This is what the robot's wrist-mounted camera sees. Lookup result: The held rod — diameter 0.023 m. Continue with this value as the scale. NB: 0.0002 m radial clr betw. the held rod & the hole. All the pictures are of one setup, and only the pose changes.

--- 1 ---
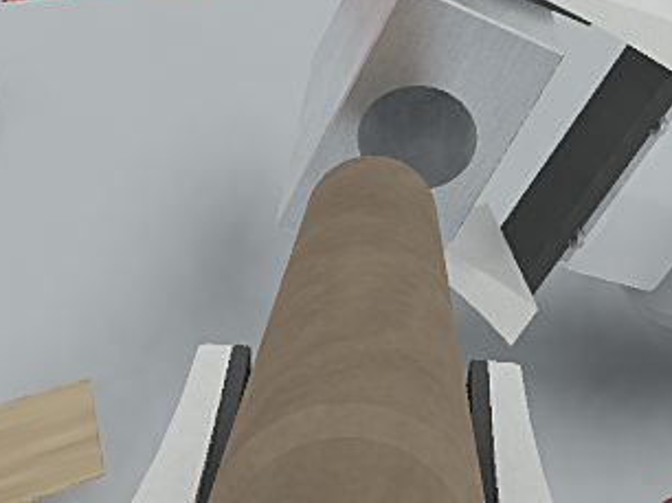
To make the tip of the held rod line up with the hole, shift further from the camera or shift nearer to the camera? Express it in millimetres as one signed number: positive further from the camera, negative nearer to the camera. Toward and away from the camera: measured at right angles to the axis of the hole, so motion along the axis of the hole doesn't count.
-4
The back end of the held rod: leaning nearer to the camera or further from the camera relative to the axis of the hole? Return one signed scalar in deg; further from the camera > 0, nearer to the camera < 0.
-19
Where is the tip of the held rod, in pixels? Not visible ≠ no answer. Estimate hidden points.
(371, 218)

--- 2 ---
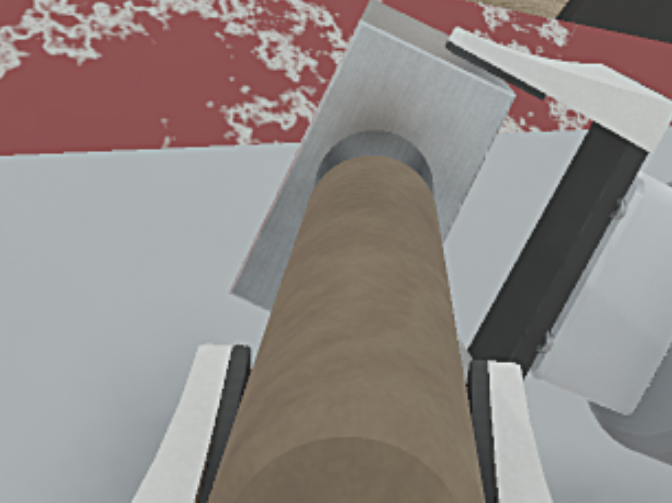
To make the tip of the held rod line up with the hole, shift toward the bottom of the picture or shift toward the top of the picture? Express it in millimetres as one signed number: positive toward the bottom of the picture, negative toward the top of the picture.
0
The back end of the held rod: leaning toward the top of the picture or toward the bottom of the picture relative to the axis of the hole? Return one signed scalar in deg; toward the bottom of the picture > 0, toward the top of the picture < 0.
0
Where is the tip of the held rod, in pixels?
(371, 218)

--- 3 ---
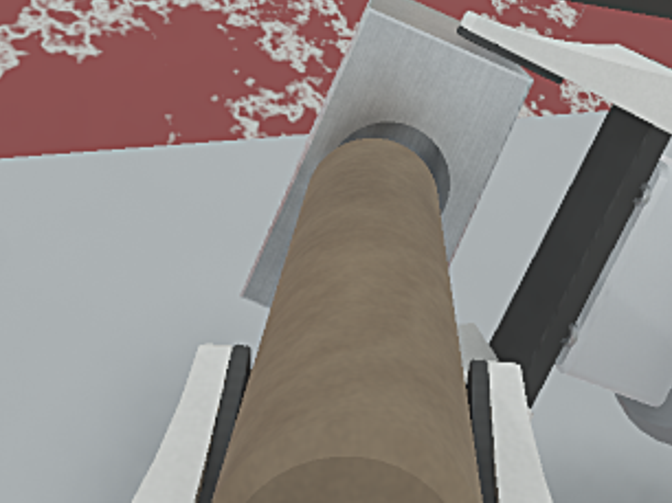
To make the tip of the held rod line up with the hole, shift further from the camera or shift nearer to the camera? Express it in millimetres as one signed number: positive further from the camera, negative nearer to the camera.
0
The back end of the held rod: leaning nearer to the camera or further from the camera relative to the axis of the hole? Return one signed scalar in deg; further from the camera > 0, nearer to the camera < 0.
2
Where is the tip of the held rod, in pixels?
(372, 199)

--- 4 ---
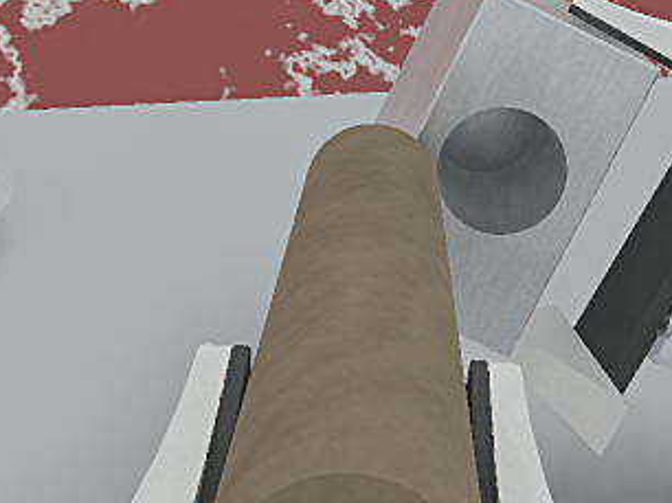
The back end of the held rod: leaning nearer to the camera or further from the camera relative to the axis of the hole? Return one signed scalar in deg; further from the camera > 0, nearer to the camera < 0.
1
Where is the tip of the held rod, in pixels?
(372, 184)

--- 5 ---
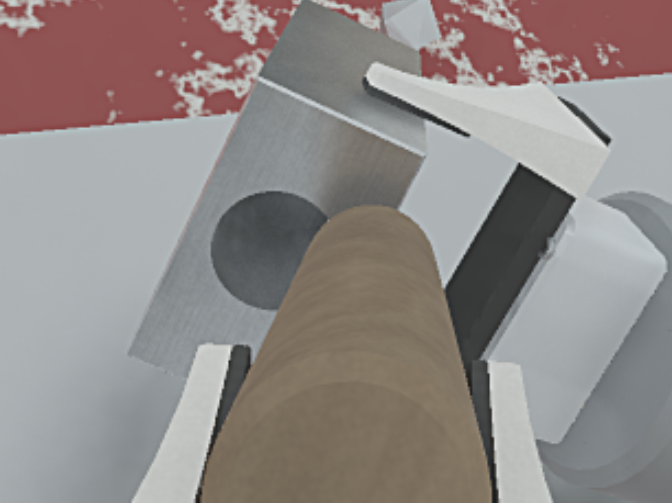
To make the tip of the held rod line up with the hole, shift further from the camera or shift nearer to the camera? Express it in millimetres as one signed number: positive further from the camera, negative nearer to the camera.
4
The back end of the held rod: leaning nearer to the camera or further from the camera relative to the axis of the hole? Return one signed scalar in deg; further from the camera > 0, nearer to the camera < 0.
-15
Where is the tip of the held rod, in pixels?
(370, 270)

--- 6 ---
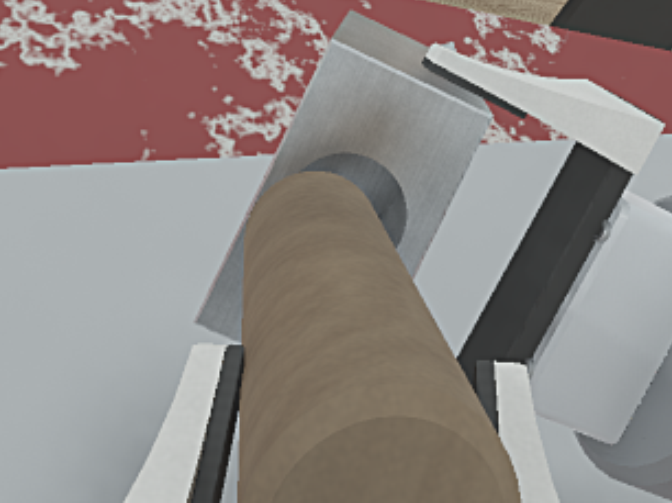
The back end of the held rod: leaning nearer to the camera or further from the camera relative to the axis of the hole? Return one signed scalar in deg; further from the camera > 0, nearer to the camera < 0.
-4
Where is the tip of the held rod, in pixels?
(311, 235)

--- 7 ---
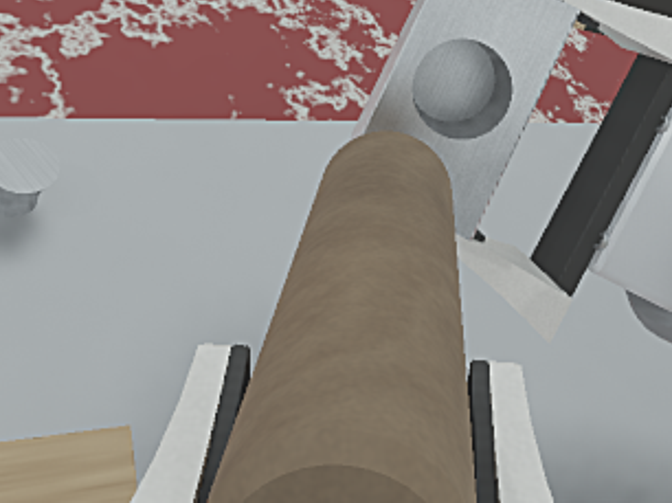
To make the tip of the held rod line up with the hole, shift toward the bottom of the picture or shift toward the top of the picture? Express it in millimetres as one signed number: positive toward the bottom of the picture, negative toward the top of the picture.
-14
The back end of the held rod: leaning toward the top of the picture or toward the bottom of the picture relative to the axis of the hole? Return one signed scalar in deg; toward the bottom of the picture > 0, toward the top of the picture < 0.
8
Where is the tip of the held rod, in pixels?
(386, 192)
